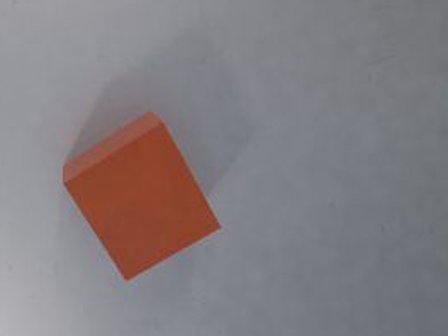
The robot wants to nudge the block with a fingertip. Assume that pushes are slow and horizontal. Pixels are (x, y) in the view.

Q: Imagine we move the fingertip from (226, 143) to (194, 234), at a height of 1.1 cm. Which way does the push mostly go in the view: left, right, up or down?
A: down

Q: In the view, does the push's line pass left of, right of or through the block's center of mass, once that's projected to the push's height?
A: Right of it

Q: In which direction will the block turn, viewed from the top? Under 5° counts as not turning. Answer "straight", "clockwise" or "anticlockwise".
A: clockwise
